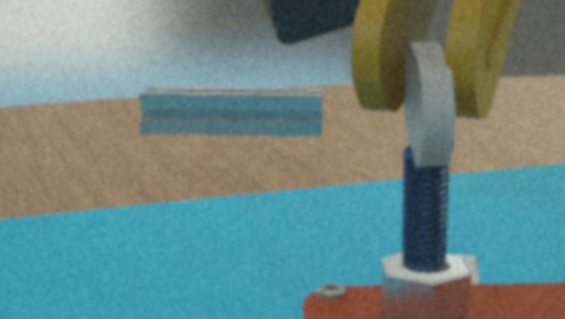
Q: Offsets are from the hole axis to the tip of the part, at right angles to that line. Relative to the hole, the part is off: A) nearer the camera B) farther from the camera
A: A
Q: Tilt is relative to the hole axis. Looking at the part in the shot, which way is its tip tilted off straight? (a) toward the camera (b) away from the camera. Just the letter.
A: b
